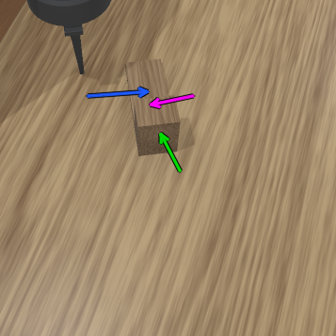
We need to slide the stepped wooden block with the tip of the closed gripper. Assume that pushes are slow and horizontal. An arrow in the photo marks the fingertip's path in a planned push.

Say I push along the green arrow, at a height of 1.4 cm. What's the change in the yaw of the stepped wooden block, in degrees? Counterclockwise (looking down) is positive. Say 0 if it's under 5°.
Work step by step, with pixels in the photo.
The push goes from (179, 170) to (161, 134).
In the photo, it goes mostly up.
The center of mass is at (153, 115).
The push's line passes through the center of mass.
Pushing up, through the center of mass, slides it with almost no turn.
Answer: 0
